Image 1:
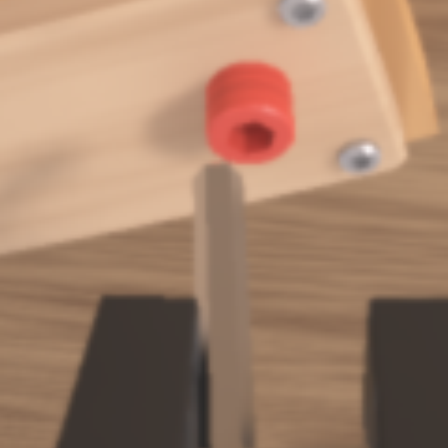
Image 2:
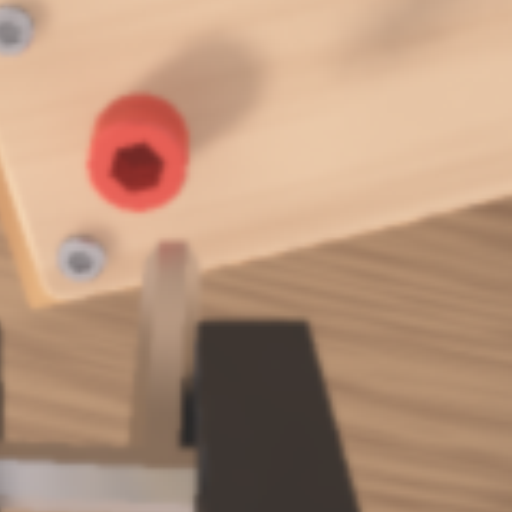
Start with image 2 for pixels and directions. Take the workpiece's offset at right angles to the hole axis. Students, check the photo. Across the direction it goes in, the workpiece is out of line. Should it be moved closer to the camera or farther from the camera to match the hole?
Closer

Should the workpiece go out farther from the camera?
No

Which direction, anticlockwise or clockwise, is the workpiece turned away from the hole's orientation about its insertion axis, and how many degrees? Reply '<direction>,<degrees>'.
clockwise,16

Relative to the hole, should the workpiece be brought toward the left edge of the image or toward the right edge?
It should be brought toward the left edge.
